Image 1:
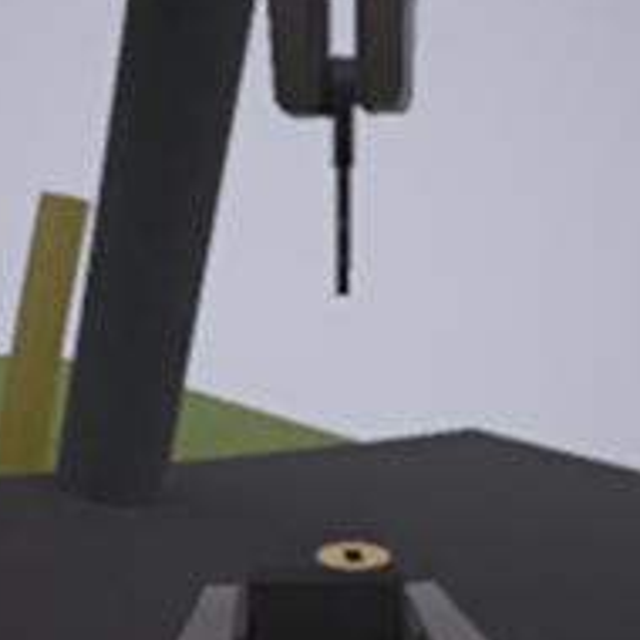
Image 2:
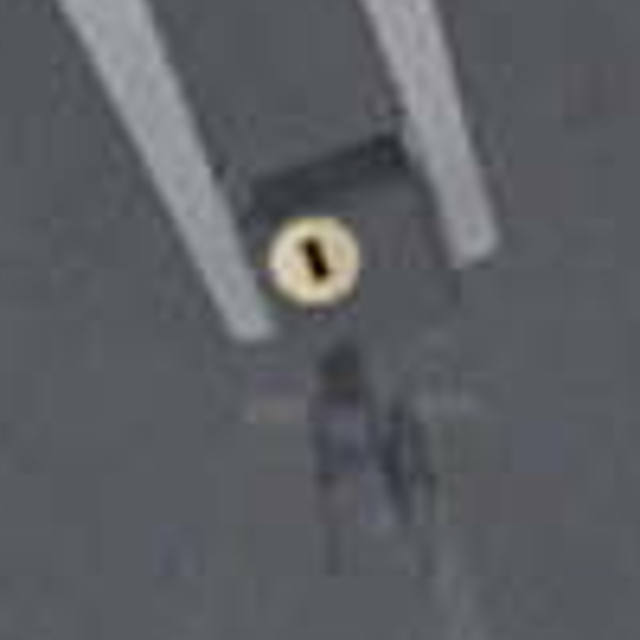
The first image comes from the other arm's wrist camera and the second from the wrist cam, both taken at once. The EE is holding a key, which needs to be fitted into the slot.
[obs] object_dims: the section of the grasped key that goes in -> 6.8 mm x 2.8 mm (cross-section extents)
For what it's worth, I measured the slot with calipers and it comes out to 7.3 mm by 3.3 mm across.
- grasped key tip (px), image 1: [342, 295]
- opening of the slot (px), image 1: [353, 555]
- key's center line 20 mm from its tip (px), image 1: [343, 179]
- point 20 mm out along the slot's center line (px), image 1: [355, 446]
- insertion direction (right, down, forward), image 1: [0.00, 1.00, 0.03]
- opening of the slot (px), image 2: [315, 260]
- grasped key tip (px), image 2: [349, 352]
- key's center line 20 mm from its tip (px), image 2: [357, 407]
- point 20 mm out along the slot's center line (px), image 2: [320, 296]
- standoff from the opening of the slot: 45.9 mm
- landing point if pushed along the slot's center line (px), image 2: [332, 259]
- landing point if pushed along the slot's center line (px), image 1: [339, 554]
